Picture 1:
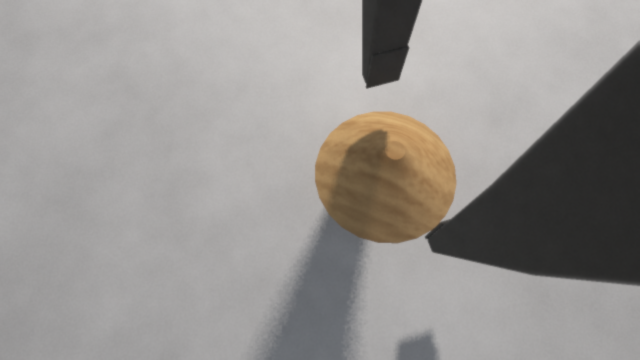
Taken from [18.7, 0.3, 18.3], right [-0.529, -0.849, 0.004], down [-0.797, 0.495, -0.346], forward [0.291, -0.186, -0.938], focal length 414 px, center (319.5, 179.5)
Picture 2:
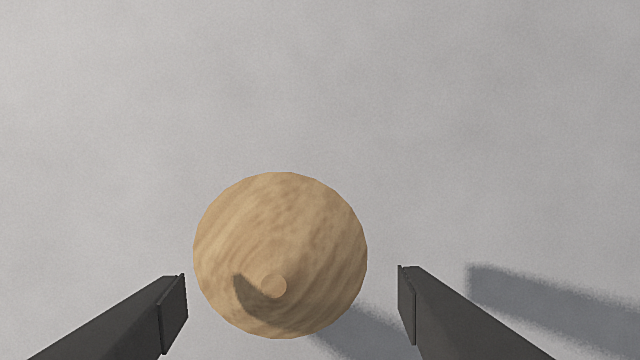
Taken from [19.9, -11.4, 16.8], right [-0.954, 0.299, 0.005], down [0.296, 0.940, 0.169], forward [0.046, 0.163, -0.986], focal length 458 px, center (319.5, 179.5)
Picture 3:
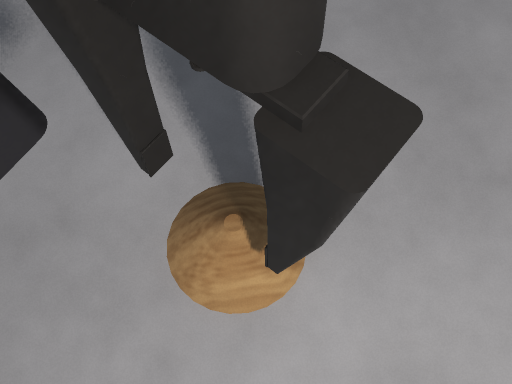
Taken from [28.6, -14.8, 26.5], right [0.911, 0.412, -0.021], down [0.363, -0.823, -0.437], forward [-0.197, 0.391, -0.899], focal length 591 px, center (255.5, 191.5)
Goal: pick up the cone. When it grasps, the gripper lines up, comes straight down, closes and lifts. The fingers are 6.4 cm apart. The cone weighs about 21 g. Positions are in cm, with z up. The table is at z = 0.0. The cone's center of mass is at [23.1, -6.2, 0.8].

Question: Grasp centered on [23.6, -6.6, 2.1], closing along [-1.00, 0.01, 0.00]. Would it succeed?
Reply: No.
